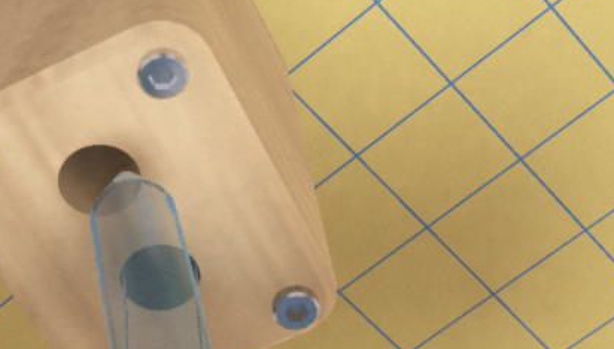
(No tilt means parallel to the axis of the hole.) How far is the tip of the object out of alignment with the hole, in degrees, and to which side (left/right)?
5 degrees, left
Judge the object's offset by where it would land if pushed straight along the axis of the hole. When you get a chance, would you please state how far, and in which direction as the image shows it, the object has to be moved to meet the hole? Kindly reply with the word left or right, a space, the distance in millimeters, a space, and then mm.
left 2.9 mm
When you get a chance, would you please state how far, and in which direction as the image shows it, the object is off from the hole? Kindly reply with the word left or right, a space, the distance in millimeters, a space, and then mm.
right 2.9 mm
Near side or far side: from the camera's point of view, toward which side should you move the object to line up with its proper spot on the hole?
Far side
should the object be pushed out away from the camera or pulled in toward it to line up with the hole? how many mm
pushed out away from the camera, 5.8 mm
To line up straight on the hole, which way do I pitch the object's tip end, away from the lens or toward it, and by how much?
Toward the lens, 3°
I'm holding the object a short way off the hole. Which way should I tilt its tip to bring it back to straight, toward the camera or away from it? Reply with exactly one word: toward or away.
toward
